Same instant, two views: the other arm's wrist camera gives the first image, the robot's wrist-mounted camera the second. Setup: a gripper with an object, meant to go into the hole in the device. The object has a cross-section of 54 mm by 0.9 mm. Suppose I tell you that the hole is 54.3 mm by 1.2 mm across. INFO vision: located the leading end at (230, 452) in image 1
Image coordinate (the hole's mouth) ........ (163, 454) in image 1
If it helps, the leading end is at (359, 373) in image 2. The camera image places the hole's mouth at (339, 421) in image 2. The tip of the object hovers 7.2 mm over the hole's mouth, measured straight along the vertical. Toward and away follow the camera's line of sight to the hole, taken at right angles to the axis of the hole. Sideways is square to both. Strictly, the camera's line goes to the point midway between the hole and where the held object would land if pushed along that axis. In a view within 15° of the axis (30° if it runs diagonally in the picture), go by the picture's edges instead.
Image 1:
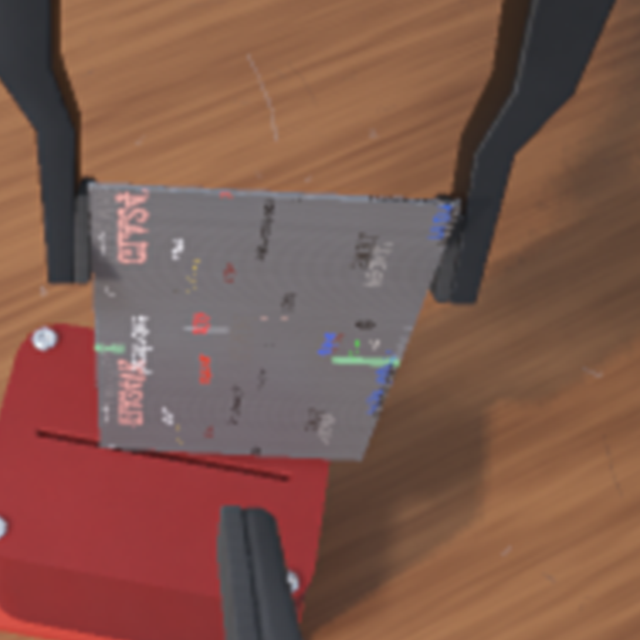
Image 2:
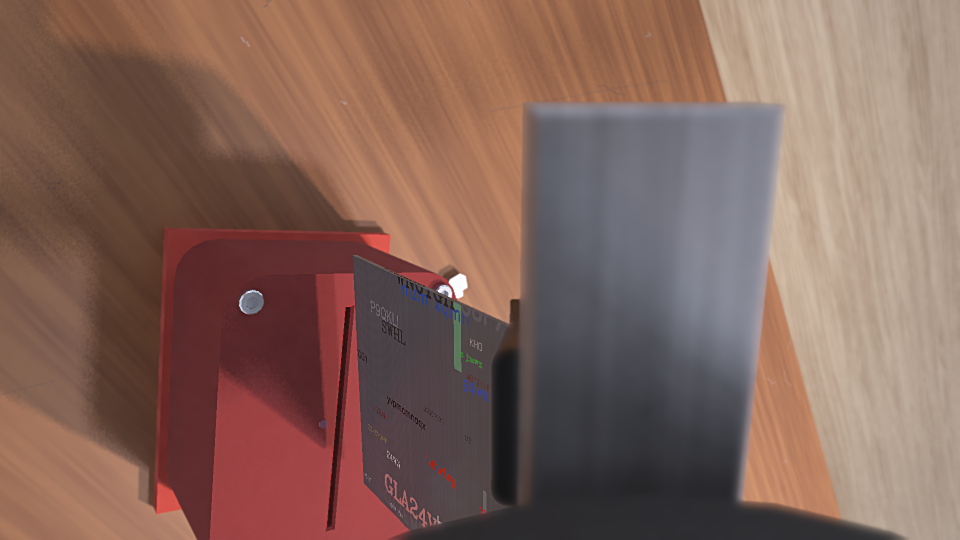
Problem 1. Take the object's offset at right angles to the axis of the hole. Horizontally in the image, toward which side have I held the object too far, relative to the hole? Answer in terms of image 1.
The right.
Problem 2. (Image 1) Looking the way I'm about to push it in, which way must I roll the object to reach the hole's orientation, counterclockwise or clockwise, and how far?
Clockwise, 8°.
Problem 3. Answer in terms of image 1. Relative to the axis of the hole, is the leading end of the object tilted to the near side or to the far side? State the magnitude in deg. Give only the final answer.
0 degrees
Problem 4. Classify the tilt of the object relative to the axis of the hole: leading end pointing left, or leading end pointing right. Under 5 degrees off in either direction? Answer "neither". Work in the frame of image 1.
neither
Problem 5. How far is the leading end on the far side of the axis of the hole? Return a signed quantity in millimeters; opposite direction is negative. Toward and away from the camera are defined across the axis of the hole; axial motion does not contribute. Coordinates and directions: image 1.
-1.4
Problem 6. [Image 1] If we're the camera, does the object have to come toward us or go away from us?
away from us
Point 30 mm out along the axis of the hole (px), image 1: (167, 385)
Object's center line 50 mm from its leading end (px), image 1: (252, 324)
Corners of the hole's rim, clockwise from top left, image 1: (44, 430), (285, 473), (284, 478), (43, 435)
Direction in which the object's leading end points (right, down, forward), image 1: [-0.02, 0.45, 0.89]
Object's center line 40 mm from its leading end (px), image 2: (459, 448)
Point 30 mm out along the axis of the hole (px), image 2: (402, 479)
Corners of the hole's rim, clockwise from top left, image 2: (346, 312), (351, 312), (332, 523), (328, 524)
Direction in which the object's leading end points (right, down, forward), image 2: [-0.58, -0.21, 0.79]
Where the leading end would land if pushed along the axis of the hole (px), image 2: (346, 363)
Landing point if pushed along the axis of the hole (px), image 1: (227, 467)
